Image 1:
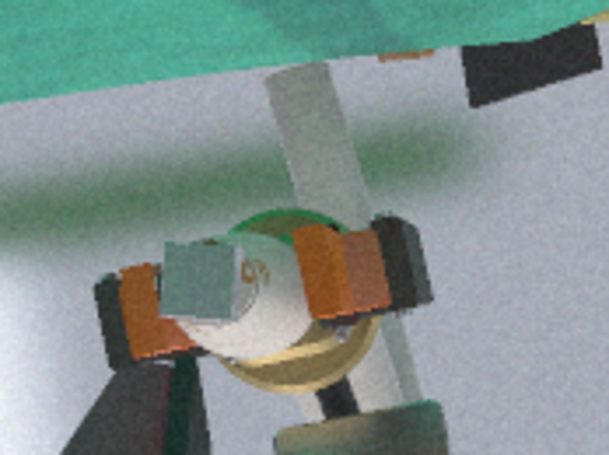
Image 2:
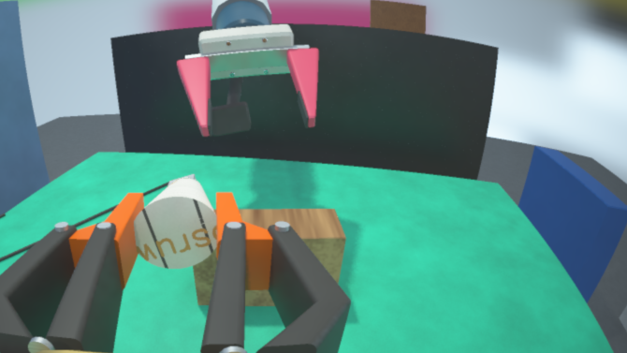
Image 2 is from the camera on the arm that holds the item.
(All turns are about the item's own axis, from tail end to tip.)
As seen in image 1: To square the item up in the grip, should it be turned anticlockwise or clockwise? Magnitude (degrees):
16 degrees anticlockwise

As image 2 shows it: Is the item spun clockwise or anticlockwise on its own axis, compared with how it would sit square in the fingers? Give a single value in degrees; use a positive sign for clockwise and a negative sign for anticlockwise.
-16
